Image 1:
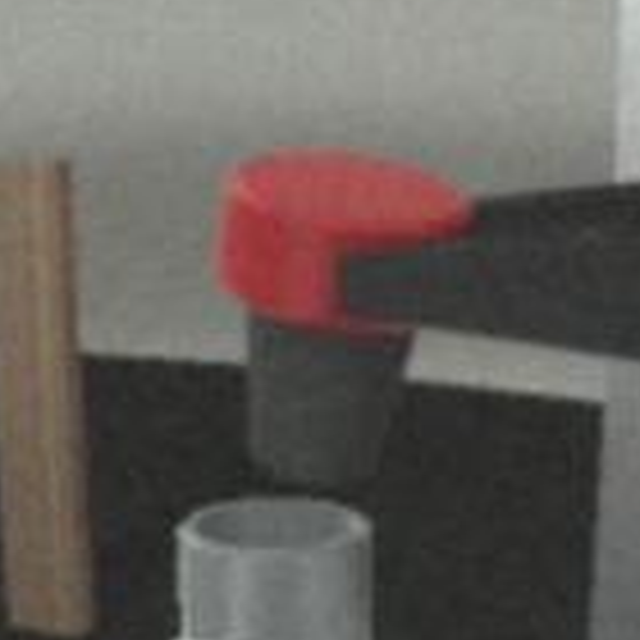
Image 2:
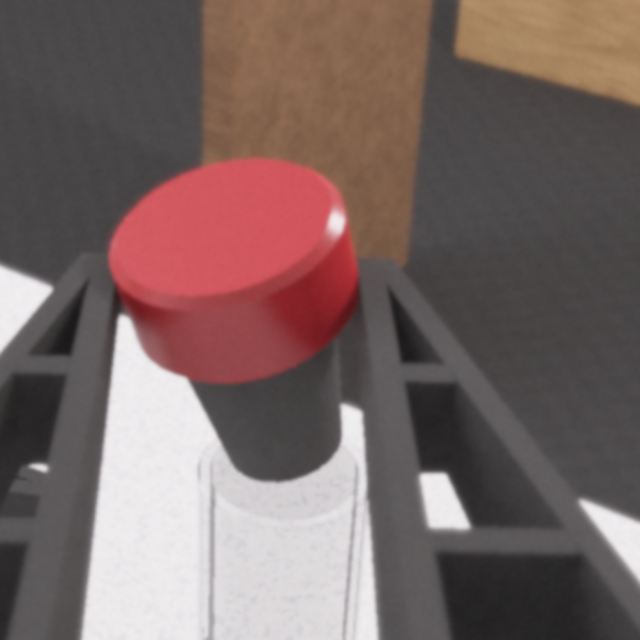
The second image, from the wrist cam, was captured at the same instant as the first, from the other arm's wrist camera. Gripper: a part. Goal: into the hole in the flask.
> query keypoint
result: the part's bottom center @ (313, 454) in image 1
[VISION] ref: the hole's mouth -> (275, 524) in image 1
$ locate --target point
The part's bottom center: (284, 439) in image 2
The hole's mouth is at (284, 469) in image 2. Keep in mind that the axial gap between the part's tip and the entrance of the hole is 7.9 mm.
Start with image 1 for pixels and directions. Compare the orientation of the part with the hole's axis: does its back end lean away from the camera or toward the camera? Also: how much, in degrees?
Toward, 13°

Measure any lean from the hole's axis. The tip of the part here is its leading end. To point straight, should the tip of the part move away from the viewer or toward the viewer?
toward
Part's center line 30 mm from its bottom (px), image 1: (350, 189)
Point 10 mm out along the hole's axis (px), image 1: (274, 435)
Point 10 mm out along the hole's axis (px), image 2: (287, 402)
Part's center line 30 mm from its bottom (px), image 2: (224, 228)
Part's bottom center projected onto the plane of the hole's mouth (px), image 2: (282, 492)
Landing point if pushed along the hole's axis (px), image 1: (313, 524)

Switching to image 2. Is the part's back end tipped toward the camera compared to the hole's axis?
Yes
